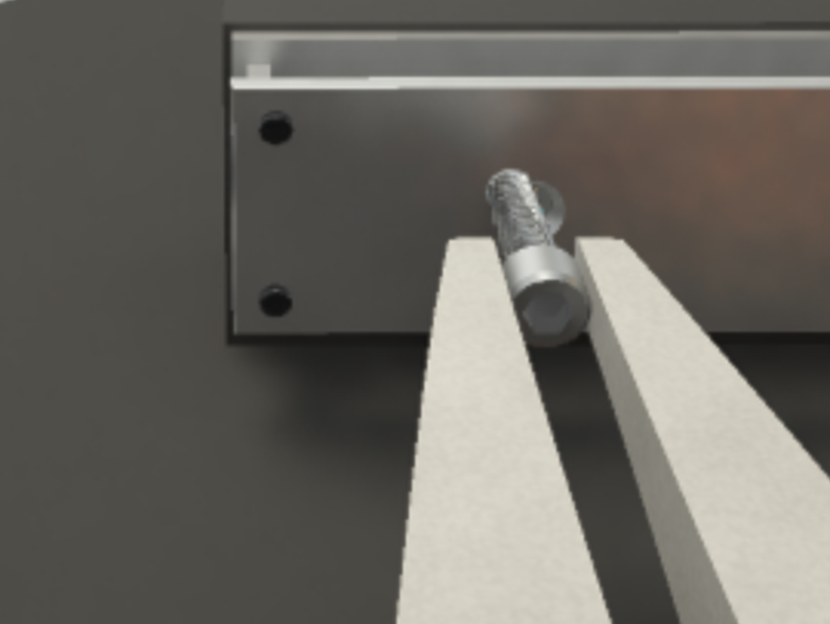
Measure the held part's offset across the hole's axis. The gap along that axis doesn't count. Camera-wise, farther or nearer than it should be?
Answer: Nearer
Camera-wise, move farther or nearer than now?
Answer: Farther
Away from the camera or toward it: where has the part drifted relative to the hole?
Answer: Toward it
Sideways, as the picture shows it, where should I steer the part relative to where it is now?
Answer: Further right
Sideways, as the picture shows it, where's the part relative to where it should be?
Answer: Too far left
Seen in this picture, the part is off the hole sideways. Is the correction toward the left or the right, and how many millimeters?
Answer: Toward the right, 1.3 mm
